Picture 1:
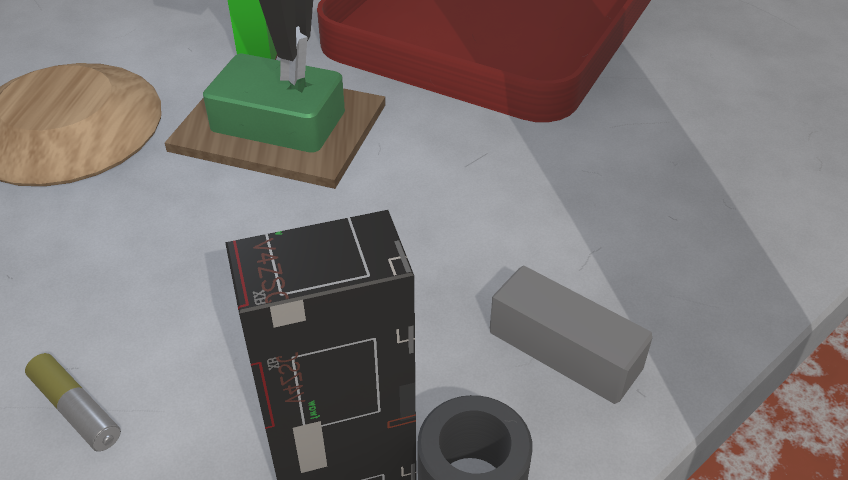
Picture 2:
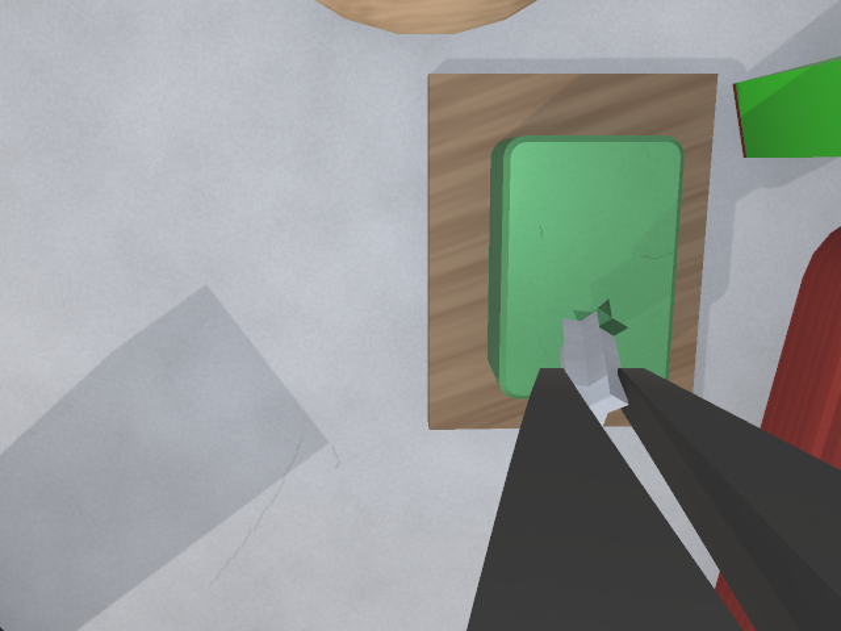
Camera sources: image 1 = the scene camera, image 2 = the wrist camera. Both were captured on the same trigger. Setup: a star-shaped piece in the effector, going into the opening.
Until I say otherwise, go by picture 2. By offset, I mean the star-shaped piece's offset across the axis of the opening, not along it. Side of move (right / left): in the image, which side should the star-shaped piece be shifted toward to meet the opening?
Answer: Right
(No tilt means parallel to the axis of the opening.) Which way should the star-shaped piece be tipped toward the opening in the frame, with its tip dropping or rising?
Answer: dropping
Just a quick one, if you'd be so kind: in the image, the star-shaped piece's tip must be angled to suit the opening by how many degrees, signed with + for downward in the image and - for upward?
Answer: +13.1°
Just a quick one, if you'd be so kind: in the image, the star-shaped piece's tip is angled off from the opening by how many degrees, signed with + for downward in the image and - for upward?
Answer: -13.1°
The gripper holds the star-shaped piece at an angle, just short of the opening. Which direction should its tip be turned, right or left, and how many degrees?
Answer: Left, 10.7 degrees
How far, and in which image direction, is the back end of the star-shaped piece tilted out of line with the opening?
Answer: 10.7° to the left
